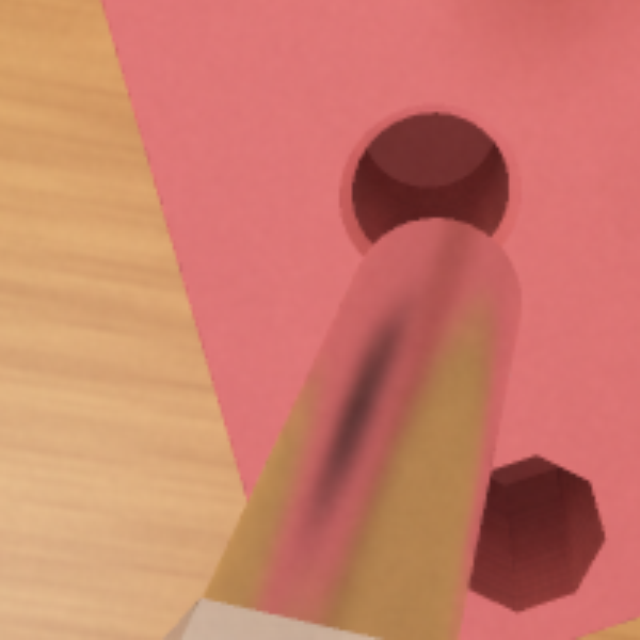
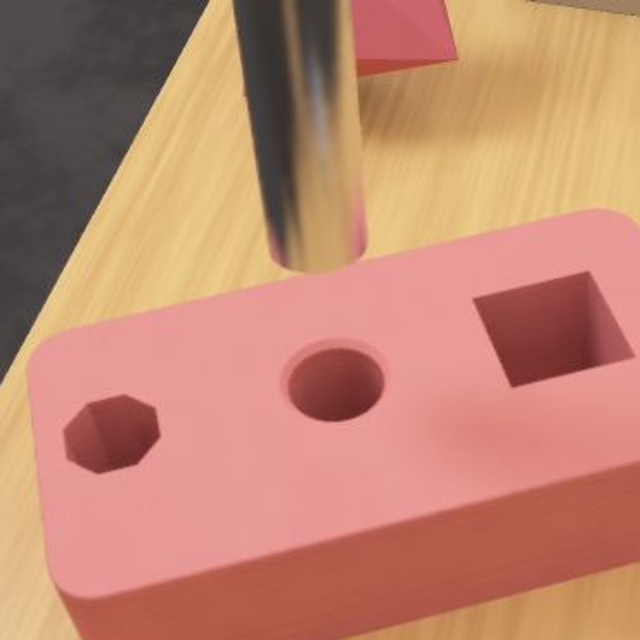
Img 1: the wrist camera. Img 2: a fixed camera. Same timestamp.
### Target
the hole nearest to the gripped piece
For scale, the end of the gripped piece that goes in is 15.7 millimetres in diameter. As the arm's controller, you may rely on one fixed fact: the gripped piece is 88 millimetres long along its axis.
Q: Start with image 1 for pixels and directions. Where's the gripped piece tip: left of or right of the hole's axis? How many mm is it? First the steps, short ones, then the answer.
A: Tip at [435, 303], hole at [431, 193]
Gap along the axis ≈ 32.5 mm
Pushed straight in, it lands at [433, 191]
Its miss has a component of 2.5 px right
Scale that way ≈ 9.29 px/mm
Offset = 2.5 / 9.29 = 0.3 mm
=> Right, 0.3 mm

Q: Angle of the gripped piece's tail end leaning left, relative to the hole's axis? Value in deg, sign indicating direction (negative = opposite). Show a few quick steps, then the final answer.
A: Tip at [435, 303]
50 mm back along its center line: [338, 602]
If it were straight, that would be at [441, 603]
The difference has a component of 103.6 px left
At about 16.18 px/mm, that's 103.6 / 16.18 = 6.4 mm
Its tail end leans asin(6.4 / 50) = 7° that way, so its tip points right
=> 7

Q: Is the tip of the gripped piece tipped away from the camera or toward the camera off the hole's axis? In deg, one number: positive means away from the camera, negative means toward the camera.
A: 0
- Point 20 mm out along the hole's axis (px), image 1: [432, 258]
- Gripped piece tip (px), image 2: [318, 243]
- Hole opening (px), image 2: [335, 379]
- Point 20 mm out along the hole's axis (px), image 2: [324, 298]
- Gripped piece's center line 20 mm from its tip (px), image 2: [305, 128]
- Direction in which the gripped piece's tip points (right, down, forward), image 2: [0.07, 0.72, 0.69]
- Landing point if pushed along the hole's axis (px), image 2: [337, 380]
